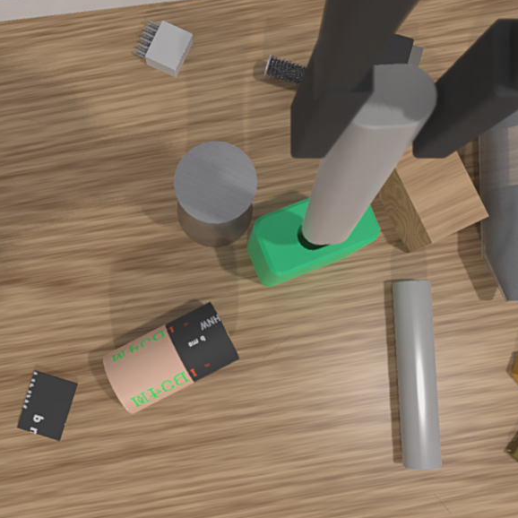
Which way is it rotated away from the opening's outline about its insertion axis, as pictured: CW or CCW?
CW
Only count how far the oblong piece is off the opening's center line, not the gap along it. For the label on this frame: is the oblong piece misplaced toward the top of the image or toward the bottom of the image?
Bottom
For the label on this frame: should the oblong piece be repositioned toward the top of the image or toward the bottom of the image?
Top
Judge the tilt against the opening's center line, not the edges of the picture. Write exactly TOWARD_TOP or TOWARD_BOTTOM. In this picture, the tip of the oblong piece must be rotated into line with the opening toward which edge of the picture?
TOWARD_TOP
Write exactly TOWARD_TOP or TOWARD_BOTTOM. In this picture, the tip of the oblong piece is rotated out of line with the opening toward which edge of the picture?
TOWARD_BOTTOM
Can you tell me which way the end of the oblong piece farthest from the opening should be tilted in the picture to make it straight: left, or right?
Right
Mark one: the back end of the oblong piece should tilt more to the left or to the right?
right
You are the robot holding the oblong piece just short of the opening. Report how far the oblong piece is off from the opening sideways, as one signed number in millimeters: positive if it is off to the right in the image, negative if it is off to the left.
-3 mm
